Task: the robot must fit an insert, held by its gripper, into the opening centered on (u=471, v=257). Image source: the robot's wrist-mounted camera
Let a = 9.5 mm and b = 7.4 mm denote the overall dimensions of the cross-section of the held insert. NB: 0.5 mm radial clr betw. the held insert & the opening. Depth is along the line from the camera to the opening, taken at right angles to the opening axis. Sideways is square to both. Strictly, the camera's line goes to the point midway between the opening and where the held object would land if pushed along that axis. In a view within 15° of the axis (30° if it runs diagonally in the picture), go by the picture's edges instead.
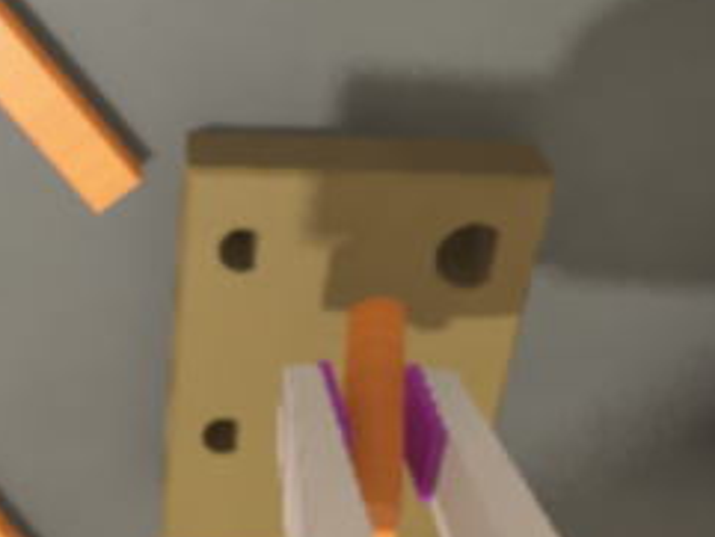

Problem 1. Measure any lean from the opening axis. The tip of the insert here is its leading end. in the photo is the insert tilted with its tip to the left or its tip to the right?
right

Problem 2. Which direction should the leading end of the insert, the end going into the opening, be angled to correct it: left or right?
left

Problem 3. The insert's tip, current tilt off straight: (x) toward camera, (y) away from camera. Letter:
x

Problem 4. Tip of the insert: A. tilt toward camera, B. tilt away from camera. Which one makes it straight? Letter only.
B

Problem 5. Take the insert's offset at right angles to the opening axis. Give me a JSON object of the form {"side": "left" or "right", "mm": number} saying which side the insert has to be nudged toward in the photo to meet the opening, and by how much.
{"side": "right", "mm": 14.9}
